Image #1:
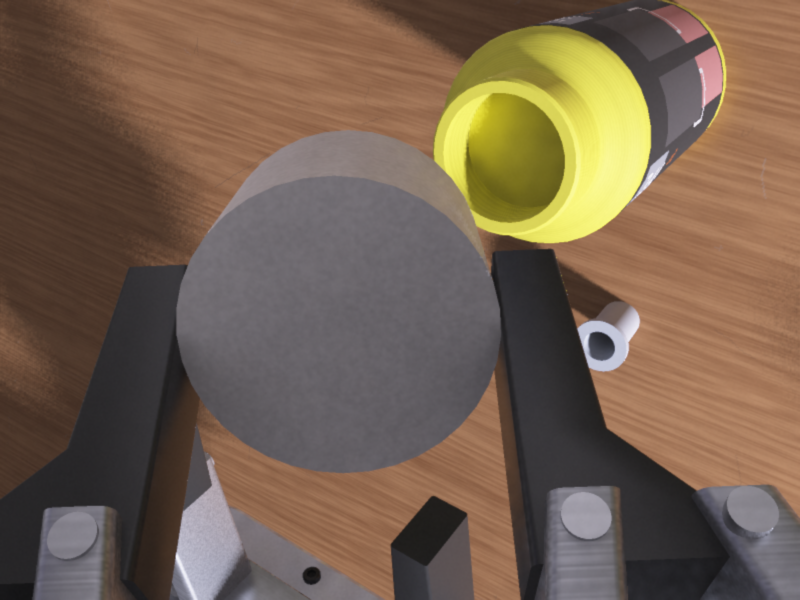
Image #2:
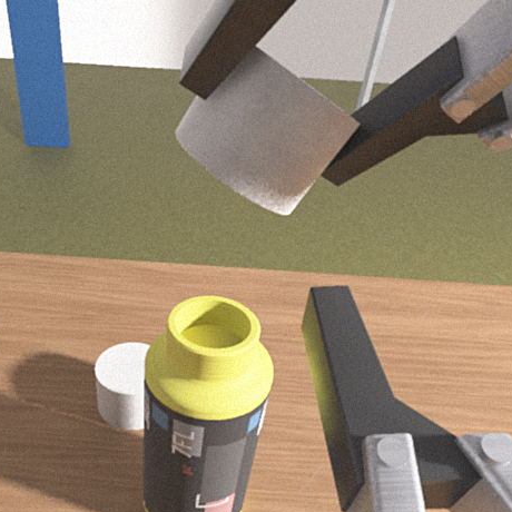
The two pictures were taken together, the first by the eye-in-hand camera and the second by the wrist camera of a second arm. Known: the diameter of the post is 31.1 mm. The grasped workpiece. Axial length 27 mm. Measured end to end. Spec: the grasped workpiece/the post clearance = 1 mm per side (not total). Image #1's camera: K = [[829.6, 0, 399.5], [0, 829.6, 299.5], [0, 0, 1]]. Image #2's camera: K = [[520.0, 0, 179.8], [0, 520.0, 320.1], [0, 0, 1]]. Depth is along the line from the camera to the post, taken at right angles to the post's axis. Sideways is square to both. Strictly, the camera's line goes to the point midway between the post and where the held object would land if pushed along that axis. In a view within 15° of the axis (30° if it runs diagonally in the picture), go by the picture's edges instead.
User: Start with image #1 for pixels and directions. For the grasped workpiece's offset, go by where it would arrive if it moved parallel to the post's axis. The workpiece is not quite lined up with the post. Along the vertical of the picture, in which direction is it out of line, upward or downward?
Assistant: Downward

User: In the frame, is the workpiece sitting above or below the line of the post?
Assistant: Below

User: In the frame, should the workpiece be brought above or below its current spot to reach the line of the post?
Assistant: Above

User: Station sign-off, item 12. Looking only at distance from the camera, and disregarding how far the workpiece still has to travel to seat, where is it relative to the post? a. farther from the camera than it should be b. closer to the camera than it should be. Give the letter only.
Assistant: a

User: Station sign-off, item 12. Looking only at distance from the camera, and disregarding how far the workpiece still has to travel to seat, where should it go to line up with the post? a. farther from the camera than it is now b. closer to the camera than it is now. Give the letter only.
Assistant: b

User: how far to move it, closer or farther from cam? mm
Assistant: closer, 1.3 mm

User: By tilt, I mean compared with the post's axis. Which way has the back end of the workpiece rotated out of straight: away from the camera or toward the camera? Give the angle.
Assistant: Toward the camera, 27°

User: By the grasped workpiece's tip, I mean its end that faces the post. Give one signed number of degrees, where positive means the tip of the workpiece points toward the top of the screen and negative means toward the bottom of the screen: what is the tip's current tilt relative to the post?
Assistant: 14

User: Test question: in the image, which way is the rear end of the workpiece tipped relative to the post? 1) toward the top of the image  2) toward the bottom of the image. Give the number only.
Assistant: 2
